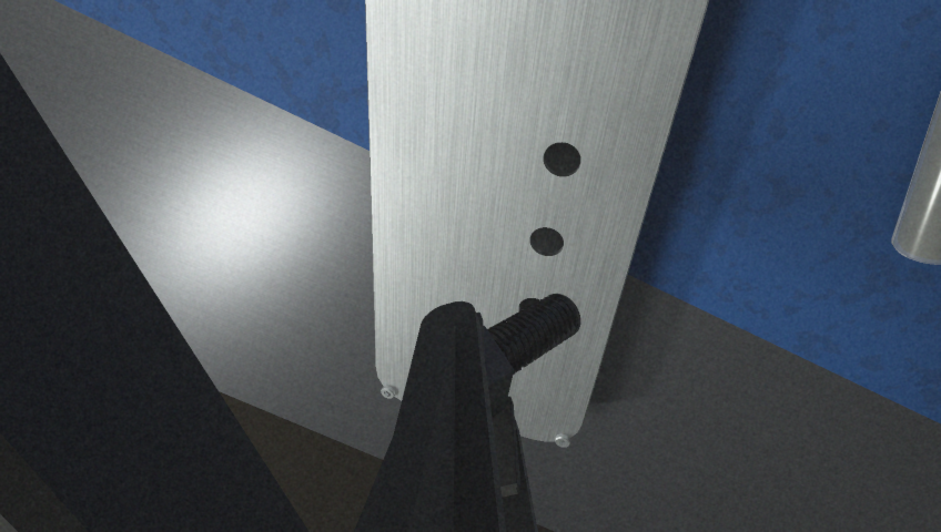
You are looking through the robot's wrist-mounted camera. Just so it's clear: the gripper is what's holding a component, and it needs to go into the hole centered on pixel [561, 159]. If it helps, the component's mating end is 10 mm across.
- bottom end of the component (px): (562,314)
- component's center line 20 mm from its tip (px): (499,352)
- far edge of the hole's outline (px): (557,176)
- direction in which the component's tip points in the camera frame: [0.69, -0.29, 0.67]
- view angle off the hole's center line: 27°
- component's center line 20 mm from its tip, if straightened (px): (545,384)
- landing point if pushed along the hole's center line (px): (590,195)
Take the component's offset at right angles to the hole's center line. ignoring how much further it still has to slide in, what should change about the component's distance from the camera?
make it closer
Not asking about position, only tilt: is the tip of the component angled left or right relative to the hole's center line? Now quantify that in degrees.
right, 29°
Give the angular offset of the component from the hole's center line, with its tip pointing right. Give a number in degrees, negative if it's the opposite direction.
+29
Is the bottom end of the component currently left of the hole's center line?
no
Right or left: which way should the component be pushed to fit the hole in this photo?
It should be pushed to the left.
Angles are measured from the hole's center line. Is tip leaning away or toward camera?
away
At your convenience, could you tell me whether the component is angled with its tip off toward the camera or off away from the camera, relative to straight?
Away
